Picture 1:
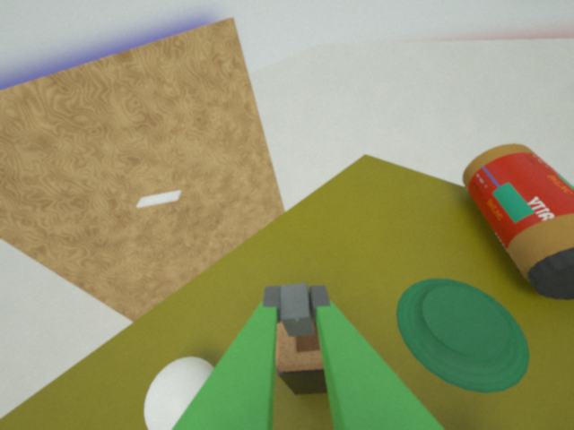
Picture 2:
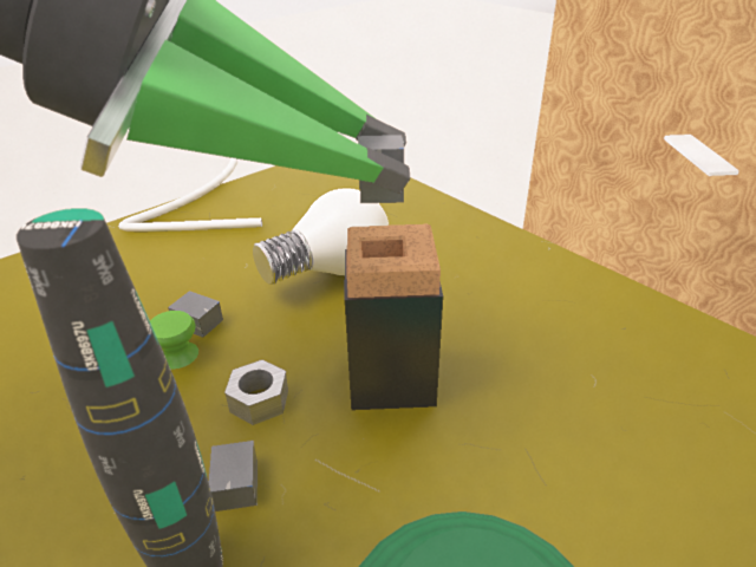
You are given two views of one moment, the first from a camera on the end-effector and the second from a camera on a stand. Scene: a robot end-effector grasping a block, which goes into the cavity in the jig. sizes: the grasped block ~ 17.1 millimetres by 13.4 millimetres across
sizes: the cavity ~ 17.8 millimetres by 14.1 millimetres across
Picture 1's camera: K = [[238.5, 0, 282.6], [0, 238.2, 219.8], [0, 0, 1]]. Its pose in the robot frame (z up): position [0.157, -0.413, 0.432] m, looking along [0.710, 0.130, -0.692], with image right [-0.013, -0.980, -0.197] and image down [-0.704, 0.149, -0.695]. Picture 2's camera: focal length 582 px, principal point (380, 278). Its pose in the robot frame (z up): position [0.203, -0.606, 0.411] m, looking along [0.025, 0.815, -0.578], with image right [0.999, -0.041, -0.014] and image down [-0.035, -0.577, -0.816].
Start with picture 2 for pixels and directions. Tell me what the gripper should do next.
It's lined up and straight, so slide it straight in.

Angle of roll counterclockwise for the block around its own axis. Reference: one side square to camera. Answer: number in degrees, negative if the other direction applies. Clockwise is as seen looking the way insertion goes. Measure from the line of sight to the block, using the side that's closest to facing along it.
2

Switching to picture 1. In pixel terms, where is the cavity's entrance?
(306, 334)

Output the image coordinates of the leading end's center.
(300, 319)

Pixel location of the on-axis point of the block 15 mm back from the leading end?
(296, 307)

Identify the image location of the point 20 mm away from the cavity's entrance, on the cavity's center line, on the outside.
(302, 321)

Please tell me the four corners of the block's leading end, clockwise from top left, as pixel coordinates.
(288, 305), (311, 303), (315, 334), (289, 337)

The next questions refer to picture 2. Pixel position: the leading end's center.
(381, 195)

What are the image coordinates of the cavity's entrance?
(382, 246)

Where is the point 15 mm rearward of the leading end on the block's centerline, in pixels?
(380, 160)

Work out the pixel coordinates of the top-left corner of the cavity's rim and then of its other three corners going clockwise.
(361, 238), (402, 237), (405, 255), (361, 256)

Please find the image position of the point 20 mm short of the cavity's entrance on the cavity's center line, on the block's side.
(382, 204)

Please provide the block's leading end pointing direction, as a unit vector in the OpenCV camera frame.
[0.01, 0.82, 0.58]

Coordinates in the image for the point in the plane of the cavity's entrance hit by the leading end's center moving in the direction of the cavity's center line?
(382, 246)

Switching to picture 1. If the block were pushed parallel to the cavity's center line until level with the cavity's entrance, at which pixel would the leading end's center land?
(306, 335)
